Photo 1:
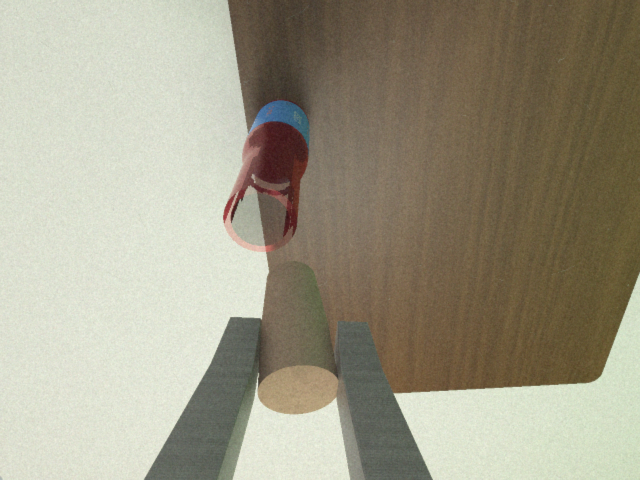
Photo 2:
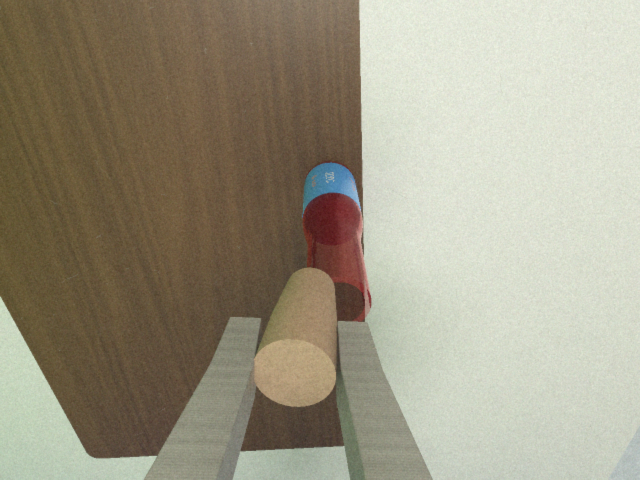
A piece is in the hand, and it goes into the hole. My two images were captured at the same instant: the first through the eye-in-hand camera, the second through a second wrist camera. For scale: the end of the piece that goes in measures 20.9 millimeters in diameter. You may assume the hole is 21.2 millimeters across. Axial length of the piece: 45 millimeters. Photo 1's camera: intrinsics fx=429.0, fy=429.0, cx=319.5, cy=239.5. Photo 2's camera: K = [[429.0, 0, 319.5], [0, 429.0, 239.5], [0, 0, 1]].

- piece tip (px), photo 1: [291, 279]
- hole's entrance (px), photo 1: [260, 220]
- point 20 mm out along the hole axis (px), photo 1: [253, 249]
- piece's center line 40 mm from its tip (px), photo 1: [298, 376]
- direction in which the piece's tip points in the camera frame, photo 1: [-0.10, -0.60, 0.80]
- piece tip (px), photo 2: [310, 289]
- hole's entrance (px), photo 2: [338, 303]
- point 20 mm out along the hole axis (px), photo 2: [341, 338]
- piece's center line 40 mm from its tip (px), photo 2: [296, 362]
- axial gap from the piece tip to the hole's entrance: 12.8 mm
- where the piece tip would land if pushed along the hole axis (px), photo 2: [310, 269]
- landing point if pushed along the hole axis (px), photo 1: [292, 260]
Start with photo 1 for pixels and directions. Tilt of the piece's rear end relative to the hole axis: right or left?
right
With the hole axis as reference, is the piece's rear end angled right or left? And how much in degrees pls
right, 6°
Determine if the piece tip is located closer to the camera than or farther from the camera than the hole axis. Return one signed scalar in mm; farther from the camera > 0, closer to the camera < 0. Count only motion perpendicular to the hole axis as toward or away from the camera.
14.6
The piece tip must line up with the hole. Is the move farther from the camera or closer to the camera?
closer
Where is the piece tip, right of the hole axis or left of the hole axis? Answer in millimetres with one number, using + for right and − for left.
13.9
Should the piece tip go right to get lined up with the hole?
no
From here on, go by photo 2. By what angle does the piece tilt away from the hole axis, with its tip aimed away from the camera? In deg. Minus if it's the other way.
7
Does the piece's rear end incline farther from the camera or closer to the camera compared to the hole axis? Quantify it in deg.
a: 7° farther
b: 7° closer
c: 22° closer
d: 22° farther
b
